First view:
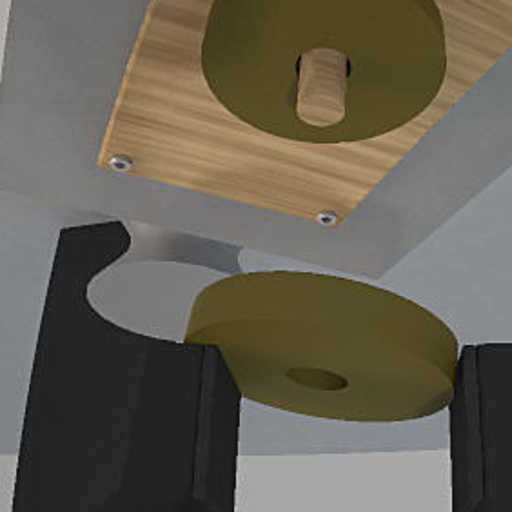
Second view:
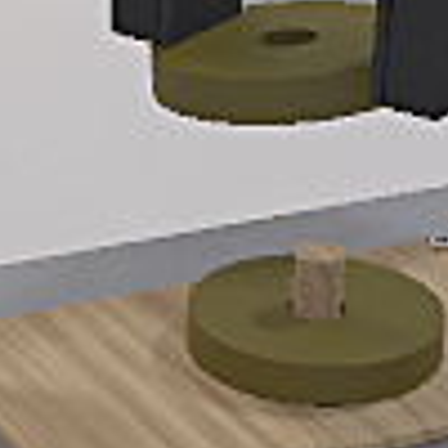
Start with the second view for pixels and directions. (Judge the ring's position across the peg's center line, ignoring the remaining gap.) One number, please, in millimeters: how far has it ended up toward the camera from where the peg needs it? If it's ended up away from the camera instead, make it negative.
+13.5 mm
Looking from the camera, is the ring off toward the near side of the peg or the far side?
Near side
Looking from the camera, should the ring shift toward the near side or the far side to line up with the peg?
Far side
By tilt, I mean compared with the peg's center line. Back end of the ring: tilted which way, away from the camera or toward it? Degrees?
Away from the camera, 4°
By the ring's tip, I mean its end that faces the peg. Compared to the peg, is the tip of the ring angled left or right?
Right.
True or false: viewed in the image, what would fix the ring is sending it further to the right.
True
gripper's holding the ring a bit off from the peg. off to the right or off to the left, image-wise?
to the left
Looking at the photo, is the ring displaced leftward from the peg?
Yes
